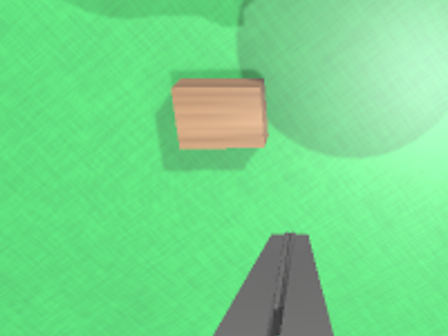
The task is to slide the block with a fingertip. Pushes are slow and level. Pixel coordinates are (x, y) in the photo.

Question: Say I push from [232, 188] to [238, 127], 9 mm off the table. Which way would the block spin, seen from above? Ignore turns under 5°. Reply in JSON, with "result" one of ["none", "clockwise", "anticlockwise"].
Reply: {"result": "anticlockwise"}
